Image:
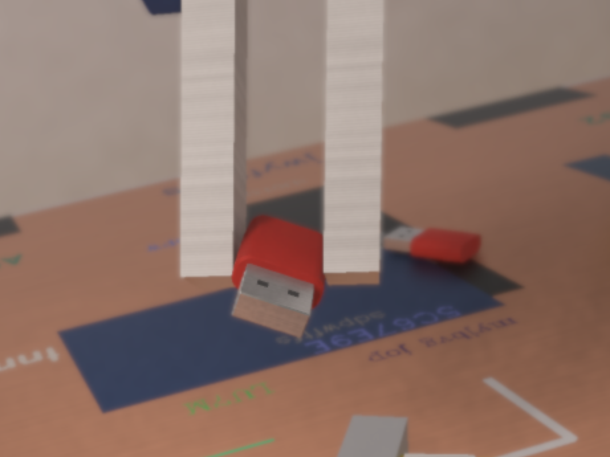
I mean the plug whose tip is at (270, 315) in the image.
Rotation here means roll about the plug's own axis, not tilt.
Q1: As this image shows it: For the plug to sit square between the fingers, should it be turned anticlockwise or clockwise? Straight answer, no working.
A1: Anticlockwise

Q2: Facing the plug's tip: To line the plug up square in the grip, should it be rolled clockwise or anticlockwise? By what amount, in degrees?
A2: 21 degrees anticlockwise

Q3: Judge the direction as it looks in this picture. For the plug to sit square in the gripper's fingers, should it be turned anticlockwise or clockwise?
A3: Anticlockwise

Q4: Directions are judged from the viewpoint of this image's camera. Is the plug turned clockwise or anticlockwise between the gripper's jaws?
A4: Clockwise
